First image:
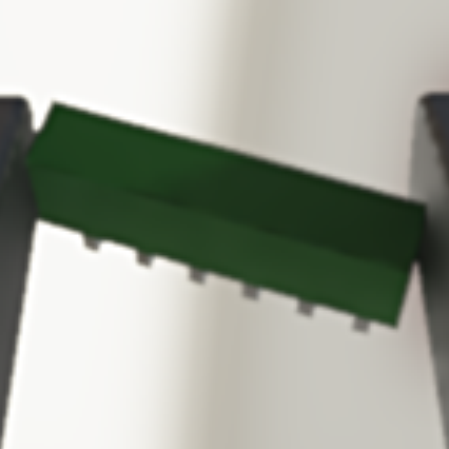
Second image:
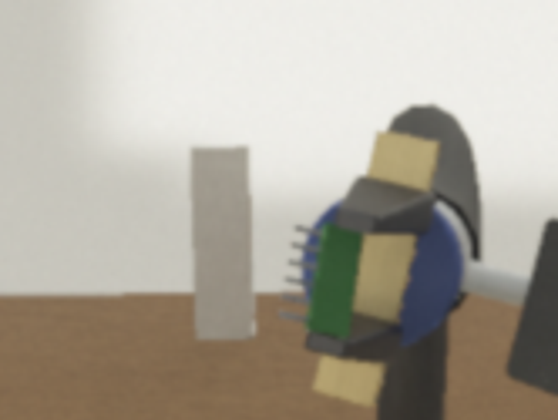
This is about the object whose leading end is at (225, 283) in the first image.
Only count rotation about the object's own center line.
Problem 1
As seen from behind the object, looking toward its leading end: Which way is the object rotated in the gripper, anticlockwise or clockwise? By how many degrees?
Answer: Clockwise, 17.7°
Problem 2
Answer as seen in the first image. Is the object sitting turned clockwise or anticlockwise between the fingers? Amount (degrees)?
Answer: Clockwise, 17.7°
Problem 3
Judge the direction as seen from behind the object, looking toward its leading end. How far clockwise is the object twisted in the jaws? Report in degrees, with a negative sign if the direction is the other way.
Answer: 17.7
